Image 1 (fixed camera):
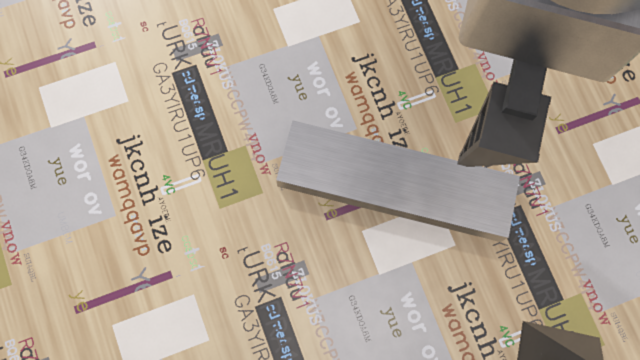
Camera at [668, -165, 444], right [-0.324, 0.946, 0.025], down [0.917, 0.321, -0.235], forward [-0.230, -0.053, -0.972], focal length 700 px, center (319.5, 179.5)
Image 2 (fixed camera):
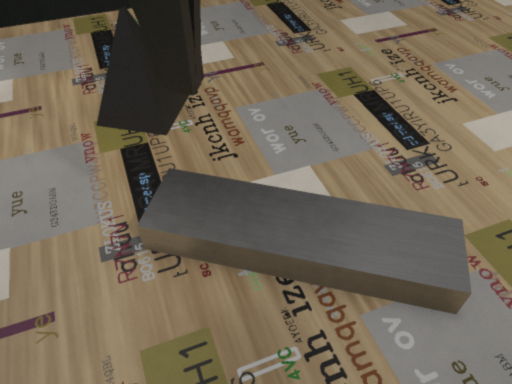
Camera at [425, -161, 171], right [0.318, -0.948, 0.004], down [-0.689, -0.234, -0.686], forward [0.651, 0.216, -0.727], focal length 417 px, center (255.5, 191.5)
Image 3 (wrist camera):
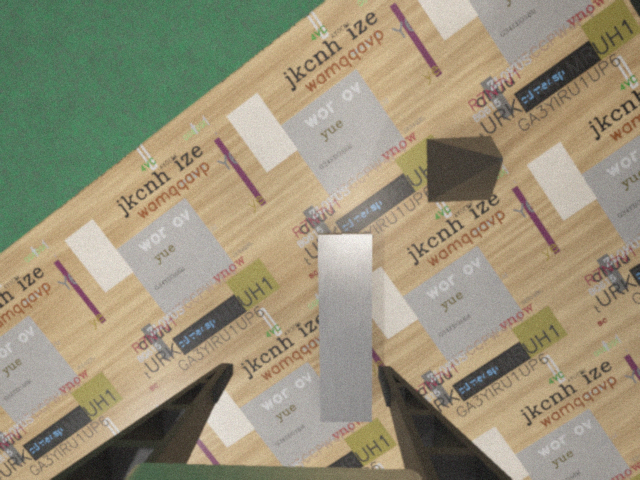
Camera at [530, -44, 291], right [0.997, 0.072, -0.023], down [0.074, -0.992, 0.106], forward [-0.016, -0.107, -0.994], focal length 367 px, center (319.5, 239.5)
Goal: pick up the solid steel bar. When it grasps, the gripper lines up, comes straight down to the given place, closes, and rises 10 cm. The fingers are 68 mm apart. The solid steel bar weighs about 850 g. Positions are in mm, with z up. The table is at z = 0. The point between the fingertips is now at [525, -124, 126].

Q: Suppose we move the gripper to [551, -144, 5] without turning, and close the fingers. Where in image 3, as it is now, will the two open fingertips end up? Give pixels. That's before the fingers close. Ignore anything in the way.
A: [303, 326] and [387, 327]

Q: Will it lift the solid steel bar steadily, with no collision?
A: Yes

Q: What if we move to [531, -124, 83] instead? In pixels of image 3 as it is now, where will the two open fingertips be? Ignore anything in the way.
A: [263, 336] and [378, 338]

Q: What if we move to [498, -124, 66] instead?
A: [216, 322] and [322, 323]
